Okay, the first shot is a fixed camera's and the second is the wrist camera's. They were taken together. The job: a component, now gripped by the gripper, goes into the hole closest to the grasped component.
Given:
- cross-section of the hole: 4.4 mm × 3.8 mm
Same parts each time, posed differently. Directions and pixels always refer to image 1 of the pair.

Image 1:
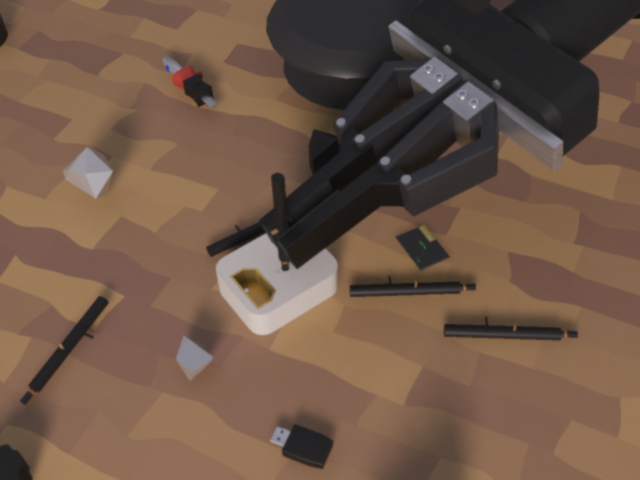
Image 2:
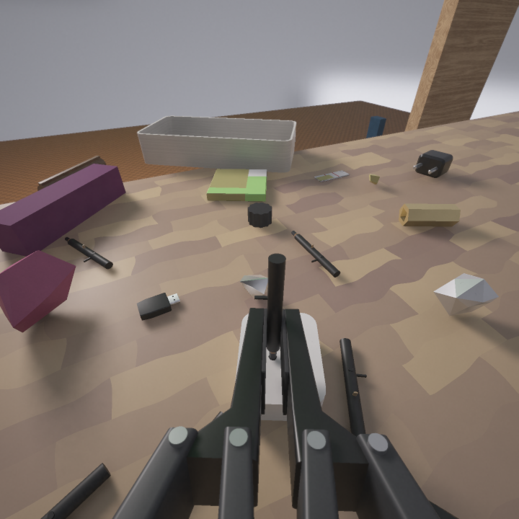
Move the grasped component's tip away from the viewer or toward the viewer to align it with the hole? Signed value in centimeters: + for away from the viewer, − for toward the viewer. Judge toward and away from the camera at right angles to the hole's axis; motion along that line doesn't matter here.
0.00
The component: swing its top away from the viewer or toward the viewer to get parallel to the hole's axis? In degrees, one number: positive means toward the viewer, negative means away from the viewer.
0
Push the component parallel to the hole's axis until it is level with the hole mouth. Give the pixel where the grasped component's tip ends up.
[285, 268]
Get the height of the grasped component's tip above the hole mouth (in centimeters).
0.02 cm

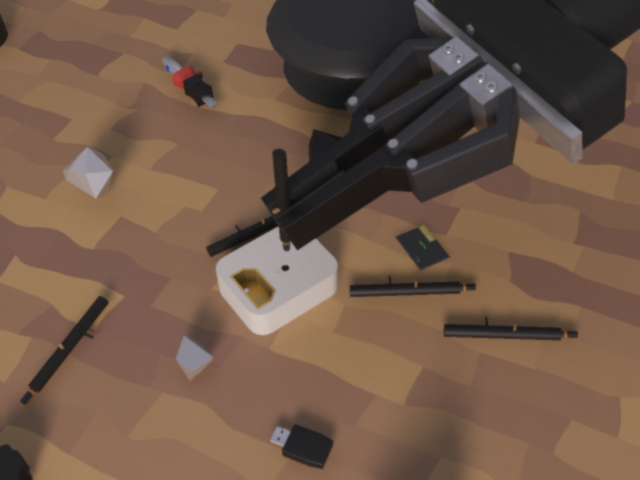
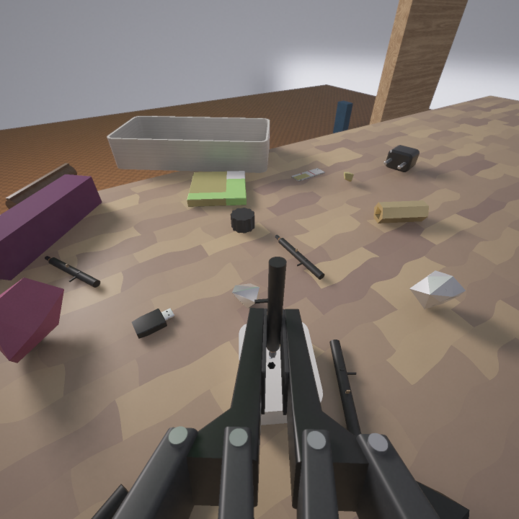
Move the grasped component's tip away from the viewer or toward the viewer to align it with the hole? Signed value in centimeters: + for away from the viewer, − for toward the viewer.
-0.09
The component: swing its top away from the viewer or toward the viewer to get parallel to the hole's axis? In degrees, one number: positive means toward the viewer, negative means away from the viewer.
0
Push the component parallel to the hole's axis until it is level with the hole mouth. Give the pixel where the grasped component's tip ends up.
[288, 266]
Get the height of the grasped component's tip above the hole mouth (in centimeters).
1.37 cm

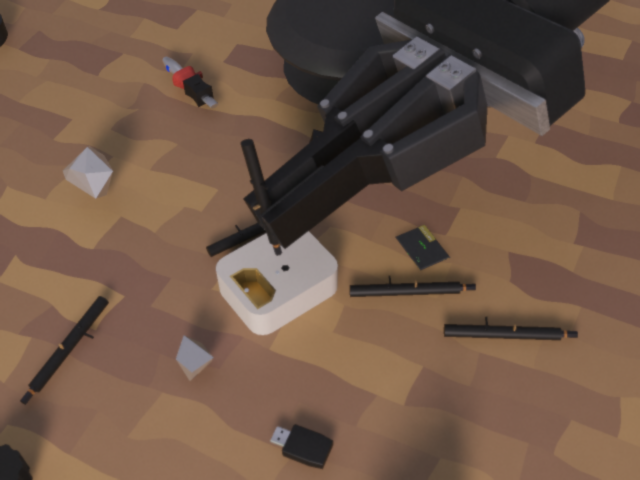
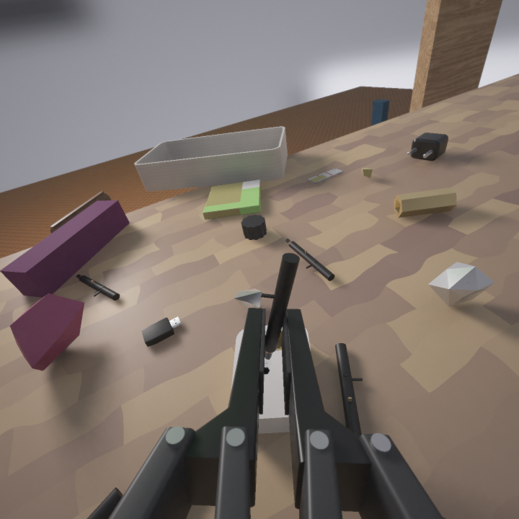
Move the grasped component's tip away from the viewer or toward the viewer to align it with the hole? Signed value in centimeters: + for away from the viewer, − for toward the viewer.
-0.13
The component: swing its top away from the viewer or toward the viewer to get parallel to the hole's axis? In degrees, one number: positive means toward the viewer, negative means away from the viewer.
+13
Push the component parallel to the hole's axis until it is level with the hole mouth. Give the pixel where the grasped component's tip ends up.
[279, 266]
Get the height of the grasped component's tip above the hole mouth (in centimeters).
1.01 cm

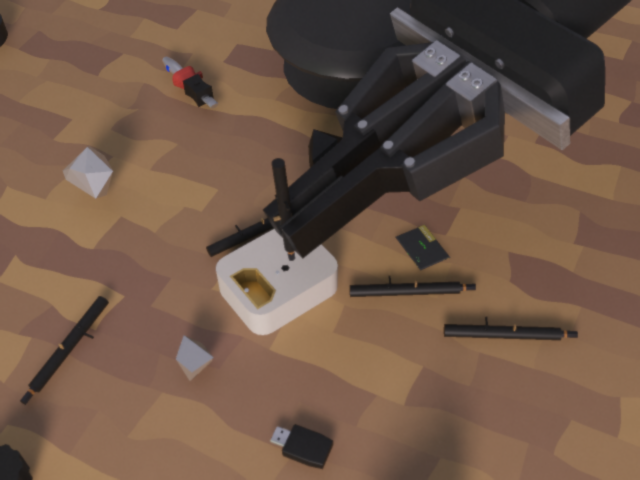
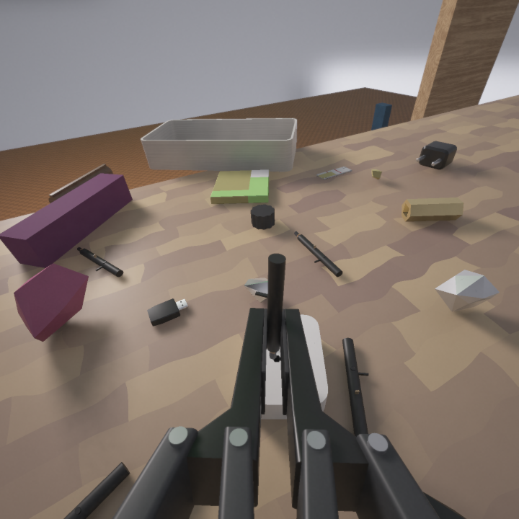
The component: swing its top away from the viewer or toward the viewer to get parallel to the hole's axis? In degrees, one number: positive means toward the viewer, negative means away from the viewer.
+2
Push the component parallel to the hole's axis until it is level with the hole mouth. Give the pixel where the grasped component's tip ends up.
[292, 267]
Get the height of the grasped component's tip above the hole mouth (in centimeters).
0.72 cm
